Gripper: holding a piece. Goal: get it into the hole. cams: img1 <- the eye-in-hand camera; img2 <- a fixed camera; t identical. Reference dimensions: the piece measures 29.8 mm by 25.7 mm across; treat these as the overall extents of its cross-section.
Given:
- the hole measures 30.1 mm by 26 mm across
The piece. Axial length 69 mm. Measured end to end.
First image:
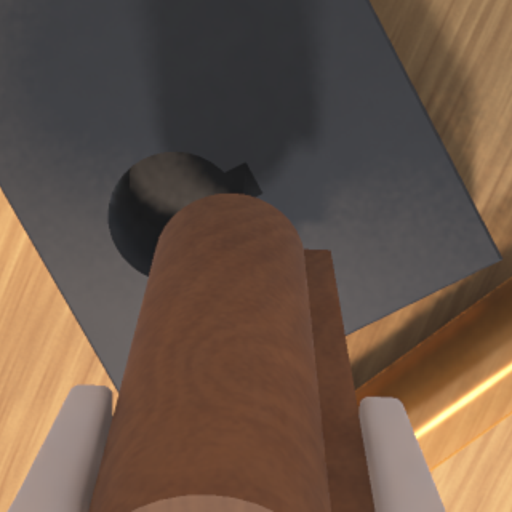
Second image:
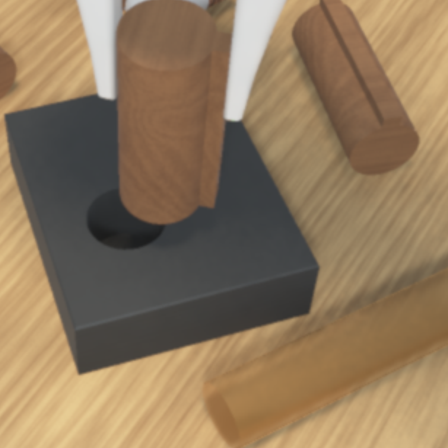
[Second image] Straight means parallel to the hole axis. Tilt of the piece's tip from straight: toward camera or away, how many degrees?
Away, 6°

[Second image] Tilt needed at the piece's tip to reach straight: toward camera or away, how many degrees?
Toward, 6°

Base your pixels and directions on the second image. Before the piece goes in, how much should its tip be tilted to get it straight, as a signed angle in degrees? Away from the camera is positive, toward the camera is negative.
-6°

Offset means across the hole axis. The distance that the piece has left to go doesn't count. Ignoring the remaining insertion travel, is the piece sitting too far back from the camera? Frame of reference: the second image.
No.

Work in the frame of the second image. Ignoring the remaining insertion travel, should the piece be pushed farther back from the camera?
Yes.

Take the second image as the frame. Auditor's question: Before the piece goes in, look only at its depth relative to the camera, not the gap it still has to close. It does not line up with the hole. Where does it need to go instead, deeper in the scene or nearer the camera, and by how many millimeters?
Deeper in the scene, 4 mm

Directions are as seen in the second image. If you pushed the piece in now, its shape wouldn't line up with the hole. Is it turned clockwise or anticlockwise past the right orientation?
It's turned clockwise past it.

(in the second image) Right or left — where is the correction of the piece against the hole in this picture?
Left

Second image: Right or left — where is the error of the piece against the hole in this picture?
Right
